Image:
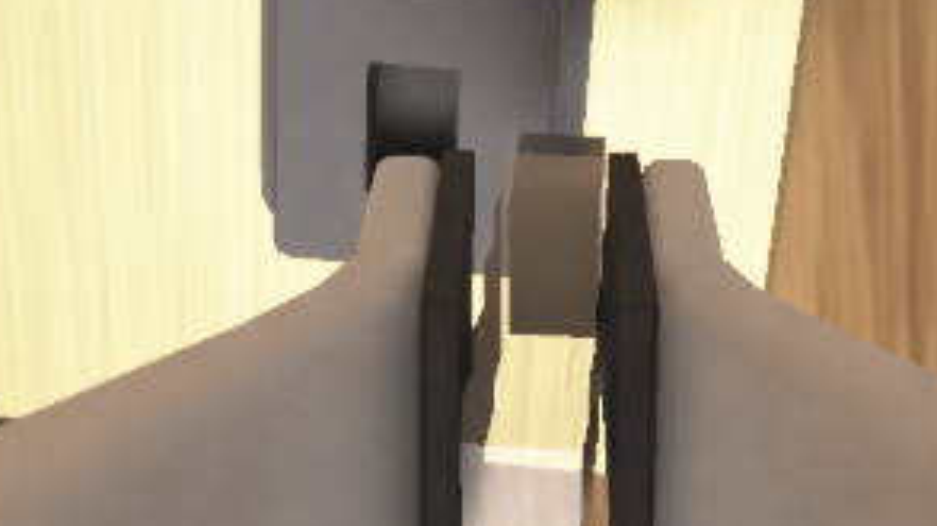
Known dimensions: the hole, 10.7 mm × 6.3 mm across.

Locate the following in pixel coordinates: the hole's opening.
(411, 132)
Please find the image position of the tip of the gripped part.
(562, 194)
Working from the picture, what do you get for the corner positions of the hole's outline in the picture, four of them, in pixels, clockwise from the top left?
(367, 61), (460, 69), (454, 200), (364, 191)
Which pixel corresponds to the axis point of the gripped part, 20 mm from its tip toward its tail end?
(539, 388)
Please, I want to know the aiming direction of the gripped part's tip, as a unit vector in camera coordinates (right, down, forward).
[0.07, -0.51, 0.86]
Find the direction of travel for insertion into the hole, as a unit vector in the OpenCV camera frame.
[0.07, -0.51, 0.86]
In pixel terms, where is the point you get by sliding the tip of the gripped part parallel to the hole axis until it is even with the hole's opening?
(570, 129)
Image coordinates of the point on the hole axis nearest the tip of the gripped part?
(396, 197)
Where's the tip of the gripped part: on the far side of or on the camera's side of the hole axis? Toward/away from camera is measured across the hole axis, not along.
Camera's side
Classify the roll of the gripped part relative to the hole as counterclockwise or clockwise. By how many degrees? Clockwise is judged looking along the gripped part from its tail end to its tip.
3° counterclockwise
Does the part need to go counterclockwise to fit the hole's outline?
No
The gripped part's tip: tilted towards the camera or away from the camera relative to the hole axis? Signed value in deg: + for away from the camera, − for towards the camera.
0
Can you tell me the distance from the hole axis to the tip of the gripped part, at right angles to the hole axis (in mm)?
11
